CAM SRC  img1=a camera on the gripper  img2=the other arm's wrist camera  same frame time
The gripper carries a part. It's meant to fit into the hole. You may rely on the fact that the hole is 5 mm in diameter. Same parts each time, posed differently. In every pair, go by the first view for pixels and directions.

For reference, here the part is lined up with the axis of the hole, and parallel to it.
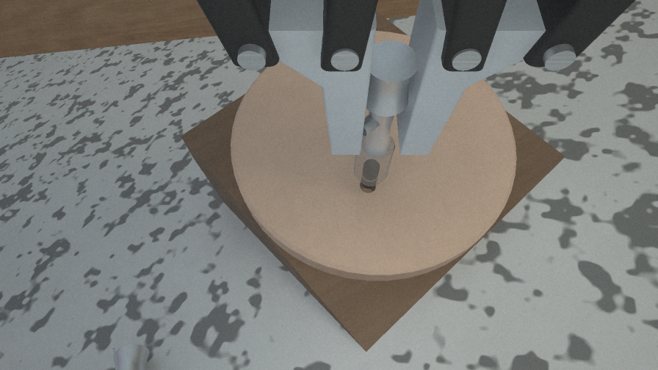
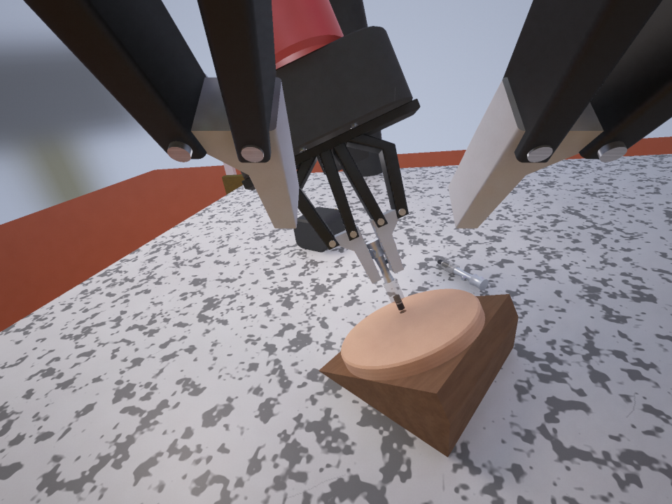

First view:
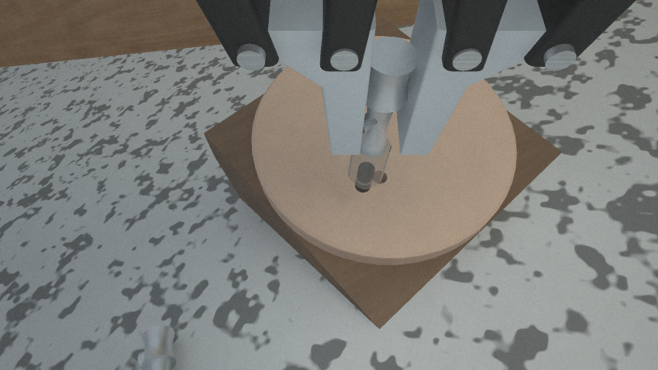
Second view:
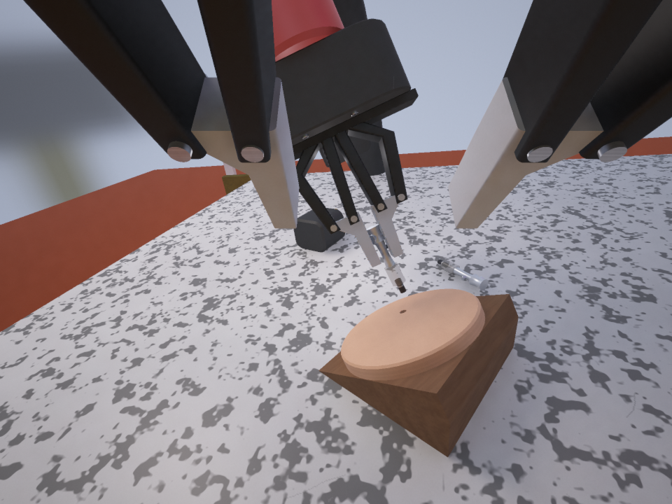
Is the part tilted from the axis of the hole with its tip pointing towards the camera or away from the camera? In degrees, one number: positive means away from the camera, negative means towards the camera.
-2
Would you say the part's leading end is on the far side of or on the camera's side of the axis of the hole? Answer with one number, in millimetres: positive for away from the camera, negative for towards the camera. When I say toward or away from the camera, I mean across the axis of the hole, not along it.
-10.0
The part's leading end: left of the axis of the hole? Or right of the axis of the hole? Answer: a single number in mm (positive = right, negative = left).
-4.8
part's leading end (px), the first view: (362, 186)
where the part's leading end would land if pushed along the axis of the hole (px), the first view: (360, 200)
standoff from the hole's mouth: 10.3 mm
